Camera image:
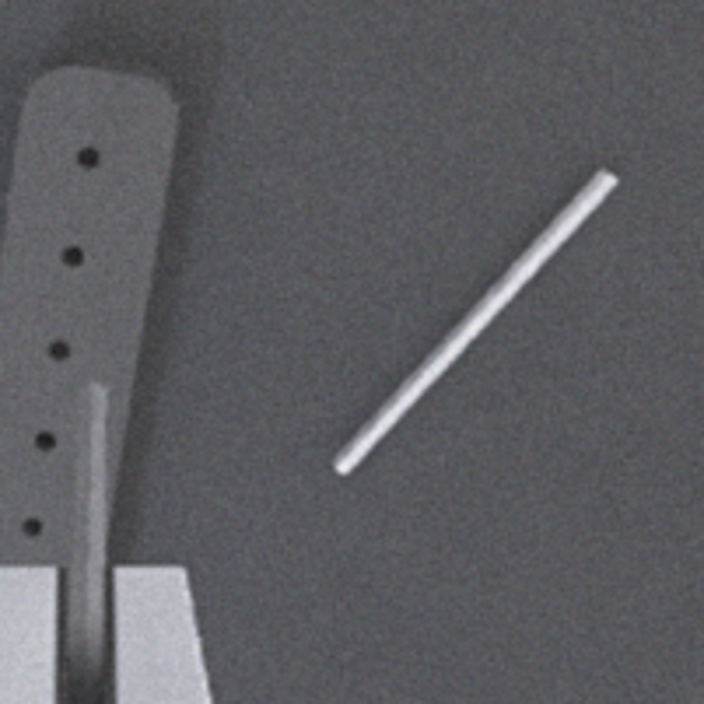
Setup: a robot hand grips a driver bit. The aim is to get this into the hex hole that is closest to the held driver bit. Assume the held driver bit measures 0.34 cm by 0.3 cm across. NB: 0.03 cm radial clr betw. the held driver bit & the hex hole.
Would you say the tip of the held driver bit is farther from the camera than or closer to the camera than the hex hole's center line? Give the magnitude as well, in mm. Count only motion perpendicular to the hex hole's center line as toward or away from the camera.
0.5 mm closer

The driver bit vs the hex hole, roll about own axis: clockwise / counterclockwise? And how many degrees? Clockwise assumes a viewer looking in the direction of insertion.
Unclear from this view: somewhere between 2.0° counterclockwise and 41.0° counterclockwise. A closer look or another angle would help.

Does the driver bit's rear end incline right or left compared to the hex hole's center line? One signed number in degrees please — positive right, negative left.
-0.5
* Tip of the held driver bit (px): (92, 394)
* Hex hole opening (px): (88, 158)
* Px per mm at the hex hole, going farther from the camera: 6.1
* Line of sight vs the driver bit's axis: 25.1°
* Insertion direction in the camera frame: [-0.02, -0.54, 0.84]
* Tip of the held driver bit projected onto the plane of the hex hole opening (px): (94, 155)
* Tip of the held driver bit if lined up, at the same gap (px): (85, 397)
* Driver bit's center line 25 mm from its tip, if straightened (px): (92, 500)
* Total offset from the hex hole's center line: 0.9 mm
